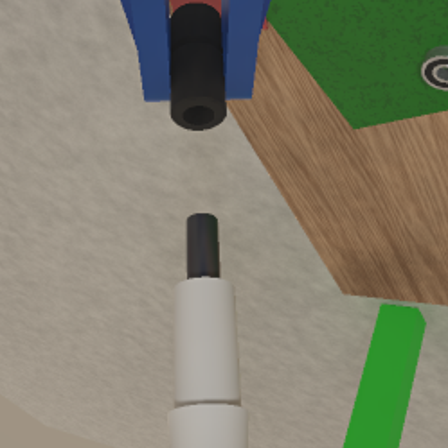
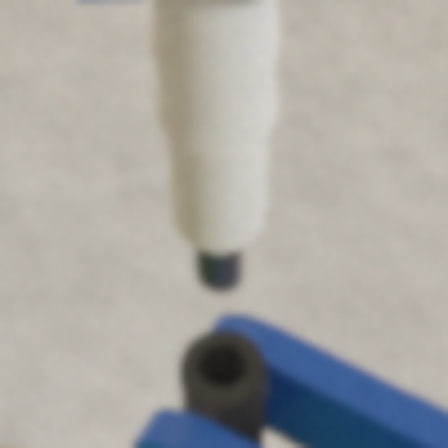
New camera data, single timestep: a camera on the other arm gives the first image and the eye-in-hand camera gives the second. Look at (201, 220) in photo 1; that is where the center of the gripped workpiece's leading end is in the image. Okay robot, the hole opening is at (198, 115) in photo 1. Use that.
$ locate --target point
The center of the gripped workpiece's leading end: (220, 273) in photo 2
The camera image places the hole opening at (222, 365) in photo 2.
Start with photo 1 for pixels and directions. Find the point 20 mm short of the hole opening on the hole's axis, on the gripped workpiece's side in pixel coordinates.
(201, 219)

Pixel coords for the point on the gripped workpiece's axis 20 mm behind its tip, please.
(205, 348)

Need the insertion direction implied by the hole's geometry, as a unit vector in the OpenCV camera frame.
[-0.02, -0.83, 0.56]

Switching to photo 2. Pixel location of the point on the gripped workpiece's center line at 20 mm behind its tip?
(217, 162)

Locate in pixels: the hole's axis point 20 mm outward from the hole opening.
(220, 273)

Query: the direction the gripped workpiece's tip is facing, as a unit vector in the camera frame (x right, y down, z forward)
[0.03, 0.59, 0.80]

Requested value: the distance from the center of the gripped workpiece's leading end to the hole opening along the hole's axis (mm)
20 mm

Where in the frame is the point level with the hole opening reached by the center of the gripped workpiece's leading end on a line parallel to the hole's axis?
(222, 365)

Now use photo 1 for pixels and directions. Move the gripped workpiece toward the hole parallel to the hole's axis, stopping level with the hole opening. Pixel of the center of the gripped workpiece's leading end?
(198, 115)
